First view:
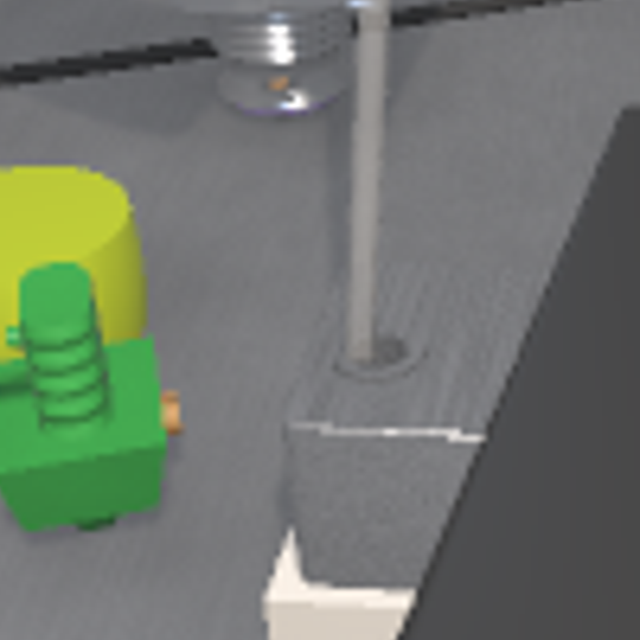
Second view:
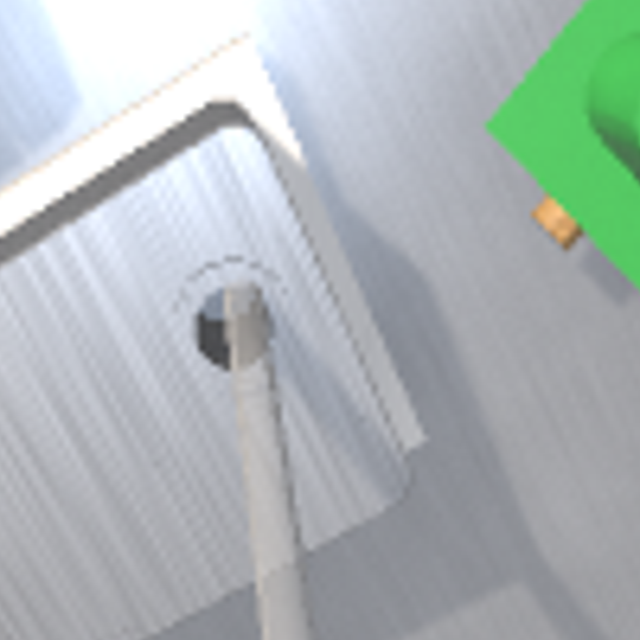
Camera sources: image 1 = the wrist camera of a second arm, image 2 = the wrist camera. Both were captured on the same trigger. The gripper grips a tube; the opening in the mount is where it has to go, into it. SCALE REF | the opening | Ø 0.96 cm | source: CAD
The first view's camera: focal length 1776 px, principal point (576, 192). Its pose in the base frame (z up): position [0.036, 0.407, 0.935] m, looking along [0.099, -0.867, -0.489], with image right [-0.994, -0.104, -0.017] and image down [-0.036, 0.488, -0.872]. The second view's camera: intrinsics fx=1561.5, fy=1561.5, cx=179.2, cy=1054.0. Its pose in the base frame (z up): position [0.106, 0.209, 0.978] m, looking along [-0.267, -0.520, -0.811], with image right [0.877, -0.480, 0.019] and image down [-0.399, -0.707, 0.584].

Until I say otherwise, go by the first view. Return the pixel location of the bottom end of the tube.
(359, 356)

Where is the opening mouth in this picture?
(378, 351)

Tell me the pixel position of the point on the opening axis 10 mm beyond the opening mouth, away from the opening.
(374, 300)

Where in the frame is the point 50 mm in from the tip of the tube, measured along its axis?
(371, 63)

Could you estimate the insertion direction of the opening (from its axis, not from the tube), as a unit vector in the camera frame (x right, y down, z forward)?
[0.02, 0.87, 0.49]

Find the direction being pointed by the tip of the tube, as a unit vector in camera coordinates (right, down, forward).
[-0.08, 0.93, 0.35]

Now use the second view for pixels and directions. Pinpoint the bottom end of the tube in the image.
(243, 298)

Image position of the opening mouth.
(233, 328)

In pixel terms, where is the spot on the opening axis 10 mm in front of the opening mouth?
(237, 346)

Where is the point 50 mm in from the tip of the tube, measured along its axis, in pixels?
(269, 491)

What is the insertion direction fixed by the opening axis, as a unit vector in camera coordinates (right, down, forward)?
[-0.02, -0.58, 0.81]

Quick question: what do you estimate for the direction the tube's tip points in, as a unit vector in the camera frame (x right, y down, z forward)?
[-0.02, -0.72, 0.69]

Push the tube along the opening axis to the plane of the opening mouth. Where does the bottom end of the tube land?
(243, 297)

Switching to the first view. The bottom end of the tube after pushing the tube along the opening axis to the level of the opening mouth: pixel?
(359, 359)

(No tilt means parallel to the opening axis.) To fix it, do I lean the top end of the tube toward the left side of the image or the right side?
Left side

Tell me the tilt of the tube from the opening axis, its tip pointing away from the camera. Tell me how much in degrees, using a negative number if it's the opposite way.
-8

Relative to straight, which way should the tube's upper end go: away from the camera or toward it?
Its upper end should go toward the camera.

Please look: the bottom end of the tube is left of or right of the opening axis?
Left

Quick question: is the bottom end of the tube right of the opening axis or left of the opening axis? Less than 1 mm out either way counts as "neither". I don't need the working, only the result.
Left

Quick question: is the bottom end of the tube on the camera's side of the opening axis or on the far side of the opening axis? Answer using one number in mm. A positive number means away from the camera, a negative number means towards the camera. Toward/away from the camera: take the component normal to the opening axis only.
-2

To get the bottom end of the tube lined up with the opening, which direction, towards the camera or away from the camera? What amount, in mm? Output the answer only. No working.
Away, 2 mm

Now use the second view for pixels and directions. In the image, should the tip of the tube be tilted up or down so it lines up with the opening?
down

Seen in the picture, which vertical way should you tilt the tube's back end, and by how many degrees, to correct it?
Up, 10°
